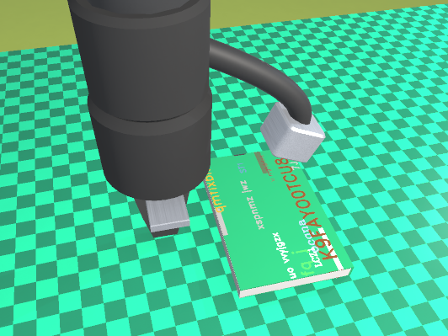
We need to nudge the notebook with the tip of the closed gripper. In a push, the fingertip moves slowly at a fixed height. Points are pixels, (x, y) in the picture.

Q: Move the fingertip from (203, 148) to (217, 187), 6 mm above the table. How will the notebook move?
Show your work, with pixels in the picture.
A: In the picture, it goes mostly down.
The center of mass is at (267, 212).
The push's line passes left of the center of mass.
Pushing down, left of the center of mass, turns it counterclockwise.
Answer: It slides, and turns counterclockwise by about 10° (seen from above).
